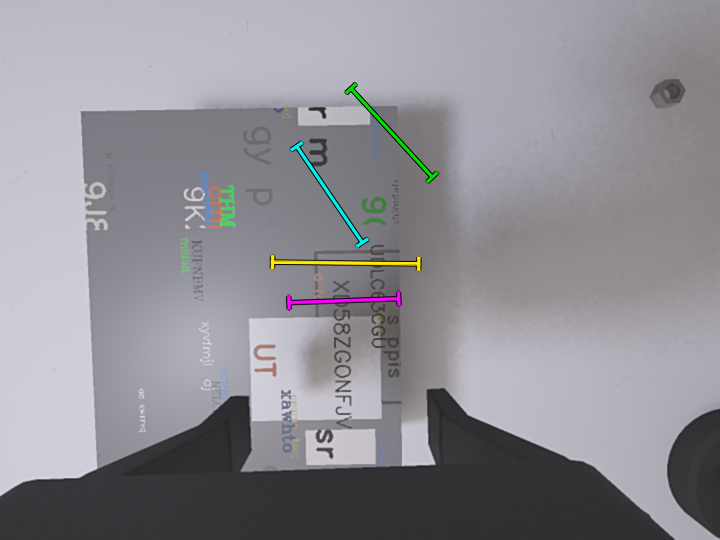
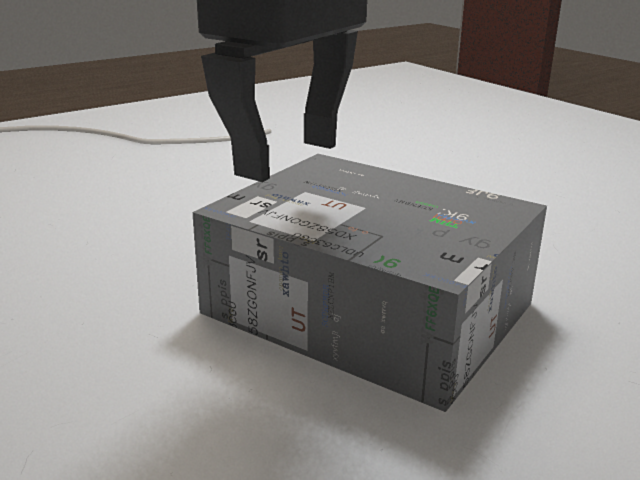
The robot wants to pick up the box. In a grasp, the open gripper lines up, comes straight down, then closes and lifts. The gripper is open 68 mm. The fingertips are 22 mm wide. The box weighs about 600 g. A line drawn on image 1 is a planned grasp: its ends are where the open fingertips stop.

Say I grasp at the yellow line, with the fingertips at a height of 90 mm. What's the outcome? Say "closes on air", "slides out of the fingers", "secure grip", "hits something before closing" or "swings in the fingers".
closes on air
